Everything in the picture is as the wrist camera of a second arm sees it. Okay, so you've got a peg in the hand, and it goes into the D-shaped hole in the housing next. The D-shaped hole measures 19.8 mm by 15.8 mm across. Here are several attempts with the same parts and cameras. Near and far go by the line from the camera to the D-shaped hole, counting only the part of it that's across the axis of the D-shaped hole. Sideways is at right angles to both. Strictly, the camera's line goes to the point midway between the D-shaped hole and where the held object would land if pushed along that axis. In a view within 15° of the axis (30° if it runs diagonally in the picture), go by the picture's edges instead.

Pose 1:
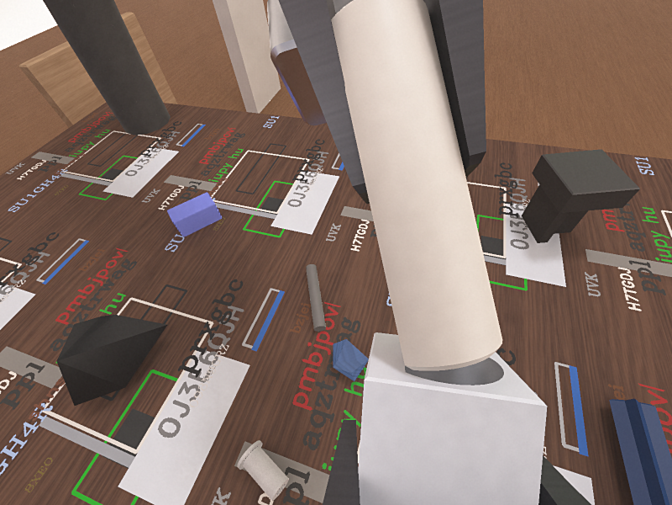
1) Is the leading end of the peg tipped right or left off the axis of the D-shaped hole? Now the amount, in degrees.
16 deg right
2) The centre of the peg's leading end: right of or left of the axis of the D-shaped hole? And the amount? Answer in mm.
0 mm
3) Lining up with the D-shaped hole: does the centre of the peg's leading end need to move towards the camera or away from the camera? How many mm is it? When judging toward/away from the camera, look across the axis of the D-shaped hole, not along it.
2 mm away
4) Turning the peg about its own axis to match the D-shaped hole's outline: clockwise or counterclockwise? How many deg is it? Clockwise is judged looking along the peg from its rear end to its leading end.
5 deg counterclockwise
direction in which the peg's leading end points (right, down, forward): [0.21, 0.98, -0.03]

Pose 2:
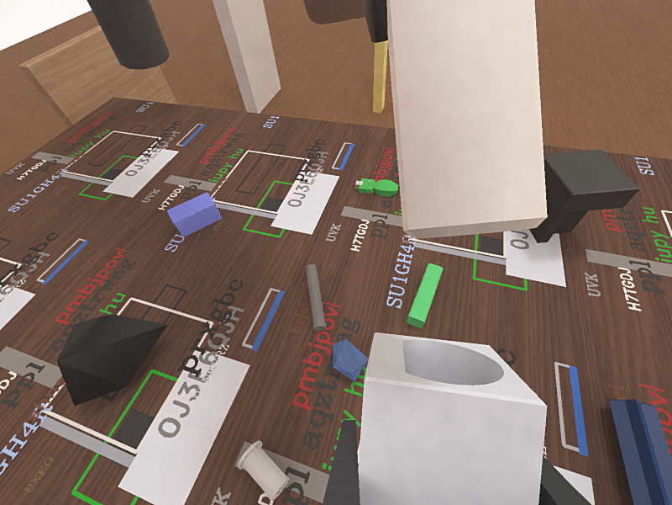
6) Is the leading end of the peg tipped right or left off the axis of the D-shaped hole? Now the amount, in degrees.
8 deg right
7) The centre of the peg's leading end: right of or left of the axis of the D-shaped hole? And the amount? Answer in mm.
1 mm right
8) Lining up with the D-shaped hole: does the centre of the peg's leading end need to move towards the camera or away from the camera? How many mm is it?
17 mm away
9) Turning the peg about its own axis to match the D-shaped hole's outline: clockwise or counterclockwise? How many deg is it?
0 deg
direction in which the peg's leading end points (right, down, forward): [0.09, 0.99, 0.05]
